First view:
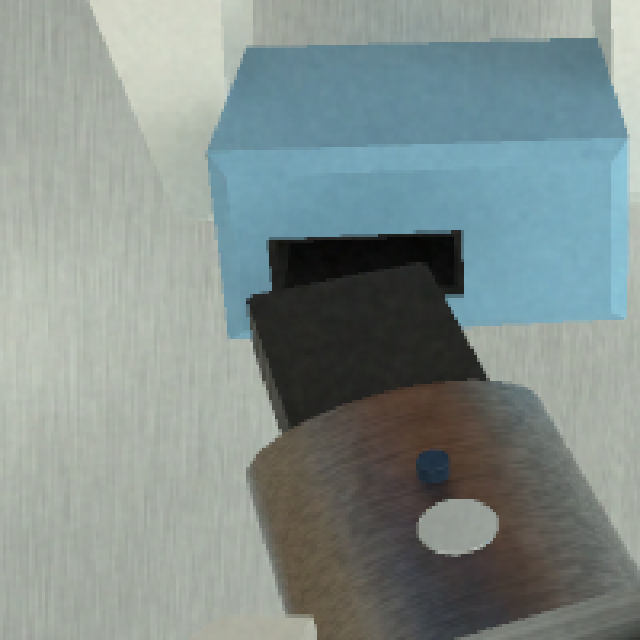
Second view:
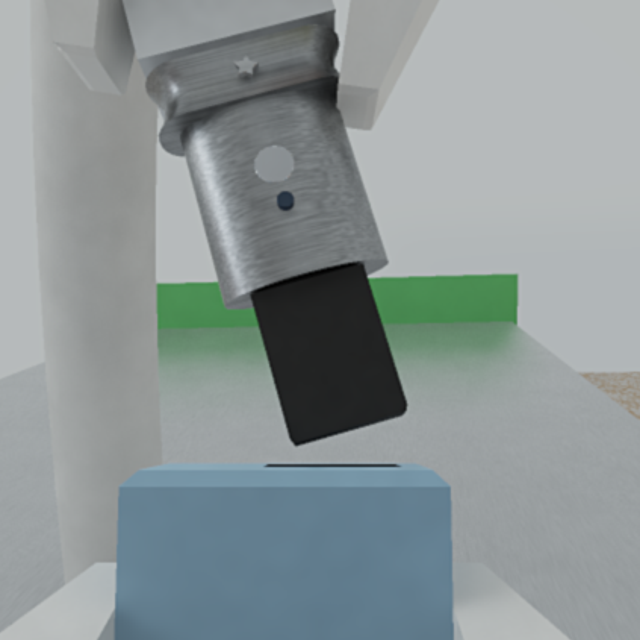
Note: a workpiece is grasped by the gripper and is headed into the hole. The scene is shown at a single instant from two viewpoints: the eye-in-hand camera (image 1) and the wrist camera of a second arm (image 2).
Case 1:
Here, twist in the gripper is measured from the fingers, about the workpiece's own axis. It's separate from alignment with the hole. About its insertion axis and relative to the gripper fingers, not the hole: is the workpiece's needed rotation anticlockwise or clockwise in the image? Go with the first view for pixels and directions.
anticlockwise
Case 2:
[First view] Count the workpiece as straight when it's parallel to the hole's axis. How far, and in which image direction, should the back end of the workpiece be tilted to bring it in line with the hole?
17° to the left
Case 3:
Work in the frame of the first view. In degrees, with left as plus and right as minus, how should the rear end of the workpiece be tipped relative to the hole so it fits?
+17°
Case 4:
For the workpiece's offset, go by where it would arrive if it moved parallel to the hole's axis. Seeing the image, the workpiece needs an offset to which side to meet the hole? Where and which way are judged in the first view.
The right
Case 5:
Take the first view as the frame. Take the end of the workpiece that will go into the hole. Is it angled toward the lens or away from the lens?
Toward the lens
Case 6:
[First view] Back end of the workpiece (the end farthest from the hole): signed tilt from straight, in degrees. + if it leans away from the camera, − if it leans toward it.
3°
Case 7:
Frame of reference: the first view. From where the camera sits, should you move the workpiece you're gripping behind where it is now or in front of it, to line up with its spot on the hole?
In front
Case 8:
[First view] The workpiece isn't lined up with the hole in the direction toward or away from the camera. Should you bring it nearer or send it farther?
Nearer
